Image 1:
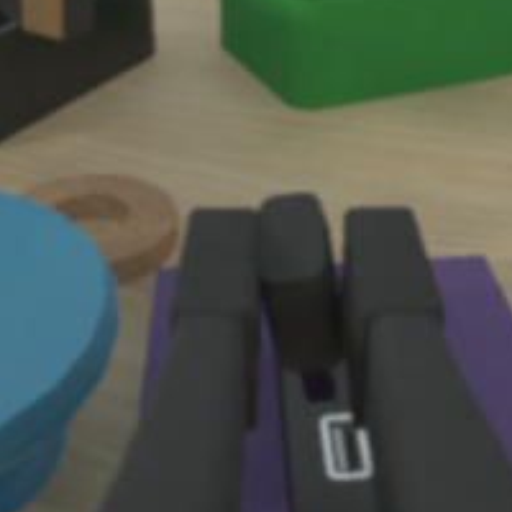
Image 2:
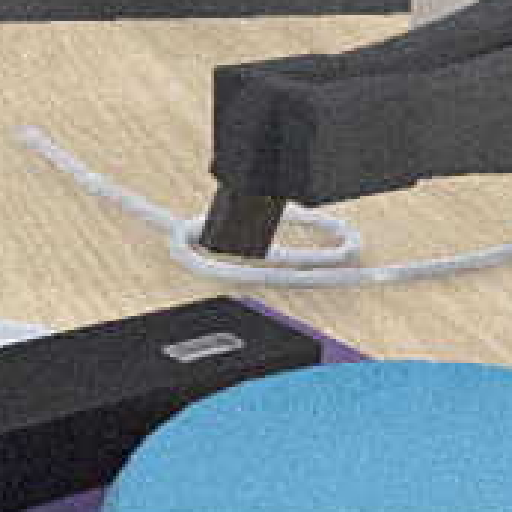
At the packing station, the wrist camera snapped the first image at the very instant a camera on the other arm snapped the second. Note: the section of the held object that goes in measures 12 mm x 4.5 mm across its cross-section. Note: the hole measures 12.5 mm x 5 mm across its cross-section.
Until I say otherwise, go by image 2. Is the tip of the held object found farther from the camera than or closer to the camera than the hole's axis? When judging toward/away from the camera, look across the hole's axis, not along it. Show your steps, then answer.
Image 2: tip at (231, 251), hole at (203, 347)
Image 1: tip at (319, 369), hole at (345, 445)
Let g be the gap along the axis, d the offset away from image 2's camera, and s the offset to the right in image 2
s ≈ 4.2 mm
In image 2 it looks 16.5 mm out along the axis: 0.92 g + 0.39 d = 16.5
In image 1 it looks -4.6 mm across the axis (right is positive): 0.89 d - 0.46 s = -4.6
Solving: g = 19.2 mm, d = -3.0 mm
Answer: closer
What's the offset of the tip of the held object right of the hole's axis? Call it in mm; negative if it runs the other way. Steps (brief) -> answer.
Tip at (231, 251), hole at (203, 347)
Gap along the axis ≈ 19.2 mm
Pushed straight in, it lands at (227, 354)
Its miss has a component of 24.0 px right
Scale that way ≈ 5.69 px/mm
Offset = 24.0 / 5.69 = 4.2 mm
Answer: +4.2
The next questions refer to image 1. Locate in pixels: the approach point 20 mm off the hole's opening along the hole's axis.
(352, 357)
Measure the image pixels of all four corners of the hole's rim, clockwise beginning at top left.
(326, 420), (355, 418), (366, 472), (334, 474)
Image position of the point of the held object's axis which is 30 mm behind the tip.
(290, 235)
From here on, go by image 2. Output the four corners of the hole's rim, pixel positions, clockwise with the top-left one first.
(166, 349), (223, 335), (240, 344), (183, 359)
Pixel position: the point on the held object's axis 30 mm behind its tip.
(292, 86)
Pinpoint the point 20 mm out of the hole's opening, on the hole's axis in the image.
(207, 240)
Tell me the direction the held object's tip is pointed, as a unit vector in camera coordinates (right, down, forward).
[-0.32, 0.89, 0.31]
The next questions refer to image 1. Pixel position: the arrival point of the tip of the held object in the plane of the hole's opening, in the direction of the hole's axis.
(316, 454)
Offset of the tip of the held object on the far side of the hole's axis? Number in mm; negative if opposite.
-2.2
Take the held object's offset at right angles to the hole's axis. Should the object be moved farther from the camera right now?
Yes
